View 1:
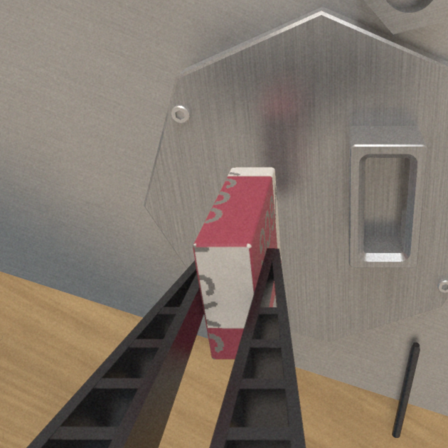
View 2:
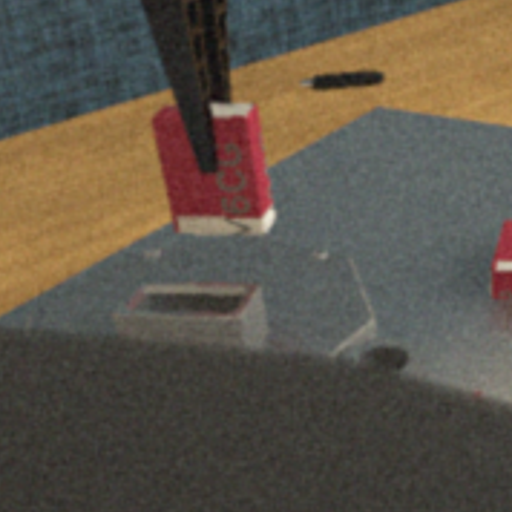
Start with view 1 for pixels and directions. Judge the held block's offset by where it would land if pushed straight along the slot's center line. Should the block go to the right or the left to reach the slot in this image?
The right

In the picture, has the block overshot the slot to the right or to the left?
It has overshot to the left.

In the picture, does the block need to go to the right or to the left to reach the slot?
It needs to go to the right.
